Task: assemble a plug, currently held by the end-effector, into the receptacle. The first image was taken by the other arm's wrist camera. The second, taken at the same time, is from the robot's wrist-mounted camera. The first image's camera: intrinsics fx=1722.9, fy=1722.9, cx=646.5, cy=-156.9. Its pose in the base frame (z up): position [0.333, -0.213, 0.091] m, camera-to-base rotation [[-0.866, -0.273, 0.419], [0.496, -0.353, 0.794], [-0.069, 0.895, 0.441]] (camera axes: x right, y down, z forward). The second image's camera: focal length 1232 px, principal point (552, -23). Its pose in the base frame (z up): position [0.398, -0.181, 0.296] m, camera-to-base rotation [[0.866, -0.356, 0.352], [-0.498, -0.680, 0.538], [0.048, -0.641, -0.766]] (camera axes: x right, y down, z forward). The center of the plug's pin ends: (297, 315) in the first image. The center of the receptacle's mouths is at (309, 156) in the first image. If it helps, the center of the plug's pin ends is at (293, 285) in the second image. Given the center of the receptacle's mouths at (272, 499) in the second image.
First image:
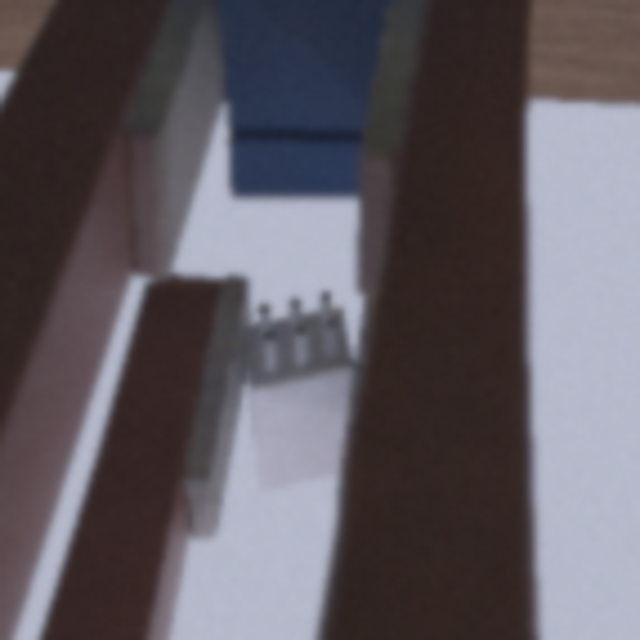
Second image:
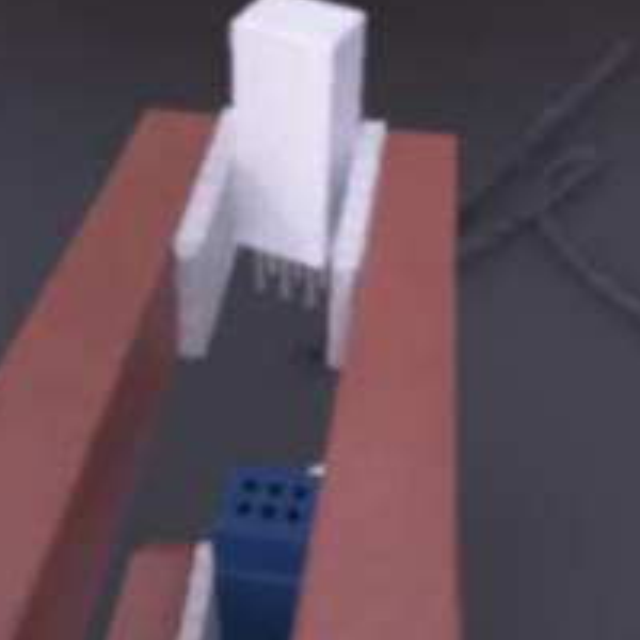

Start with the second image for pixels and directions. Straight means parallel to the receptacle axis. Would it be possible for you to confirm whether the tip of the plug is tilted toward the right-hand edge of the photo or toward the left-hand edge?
It is tilted toward the left-hand edge.
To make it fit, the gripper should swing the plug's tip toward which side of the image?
Right
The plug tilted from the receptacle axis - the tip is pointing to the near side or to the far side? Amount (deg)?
6° to the near side
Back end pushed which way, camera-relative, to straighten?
Toward the camera.
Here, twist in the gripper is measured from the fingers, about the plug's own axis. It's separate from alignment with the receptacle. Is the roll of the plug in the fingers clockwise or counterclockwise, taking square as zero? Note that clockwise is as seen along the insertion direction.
clockwise
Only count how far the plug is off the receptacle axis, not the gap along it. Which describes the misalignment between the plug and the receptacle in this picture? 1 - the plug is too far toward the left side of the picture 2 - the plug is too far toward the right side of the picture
2
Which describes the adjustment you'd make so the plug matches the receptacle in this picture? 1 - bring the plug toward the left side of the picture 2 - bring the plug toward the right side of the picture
1
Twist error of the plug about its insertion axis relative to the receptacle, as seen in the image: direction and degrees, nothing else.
clockwise 13°
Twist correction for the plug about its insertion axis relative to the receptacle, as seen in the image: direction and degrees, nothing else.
counterclockwise 13°
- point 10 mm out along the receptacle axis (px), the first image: (309, 238)
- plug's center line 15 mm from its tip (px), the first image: (299, 391)
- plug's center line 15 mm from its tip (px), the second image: (296, 152)
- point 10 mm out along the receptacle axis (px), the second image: (270, 438)
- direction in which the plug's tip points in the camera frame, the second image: [-0.12, 0.88, 0.46]
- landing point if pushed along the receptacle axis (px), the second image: (294, 465)
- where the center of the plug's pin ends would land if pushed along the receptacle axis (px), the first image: (295, 110)
